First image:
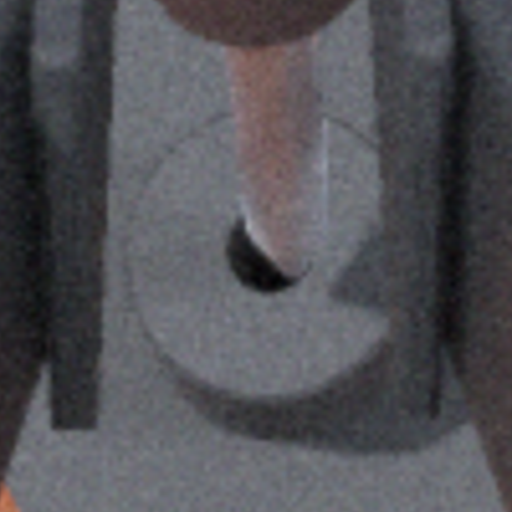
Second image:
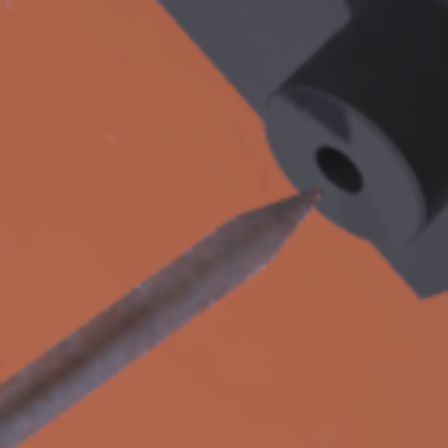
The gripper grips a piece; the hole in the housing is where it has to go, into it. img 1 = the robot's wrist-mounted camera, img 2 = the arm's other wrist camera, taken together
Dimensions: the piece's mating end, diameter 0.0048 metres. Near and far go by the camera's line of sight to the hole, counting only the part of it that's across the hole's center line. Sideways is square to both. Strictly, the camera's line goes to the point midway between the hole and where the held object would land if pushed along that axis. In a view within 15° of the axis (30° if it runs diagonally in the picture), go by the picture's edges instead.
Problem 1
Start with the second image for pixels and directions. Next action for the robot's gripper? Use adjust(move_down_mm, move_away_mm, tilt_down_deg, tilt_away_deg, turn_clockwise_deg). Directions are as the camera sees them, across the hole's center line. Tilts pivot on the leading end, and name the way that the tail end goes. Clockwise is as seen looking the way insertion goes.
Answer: adjust(-0.1, 3.0, 8, -9, 0)
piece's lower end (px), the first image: (295, 273)
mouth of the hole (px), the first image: (270, 248)
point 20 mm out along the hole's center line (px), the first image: (242, 162)
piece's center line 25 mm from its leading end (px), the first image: (270, 58)
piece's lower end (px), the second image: (320, 190)
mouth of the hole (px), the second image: (339, 169)
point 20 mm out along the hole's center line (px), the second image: (182, 324)
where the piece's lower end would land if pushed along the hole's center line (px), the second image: (352, 158)
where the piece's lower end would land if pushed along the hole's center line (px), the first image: (299, 289)
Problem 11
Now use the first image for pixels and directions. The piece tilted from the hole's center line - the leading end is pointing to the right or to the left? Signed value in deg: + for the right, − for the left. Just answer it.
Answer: -0.5
